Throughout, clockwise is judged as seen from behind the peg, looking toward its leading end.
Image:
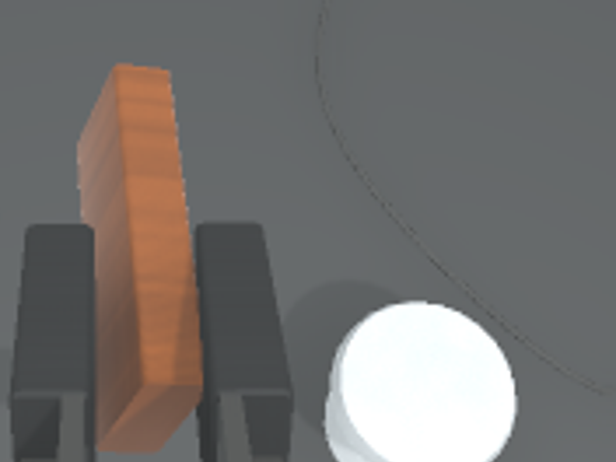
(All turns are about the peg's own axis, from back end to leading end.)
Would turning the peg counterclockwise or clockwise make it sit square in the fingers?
counterclockwise
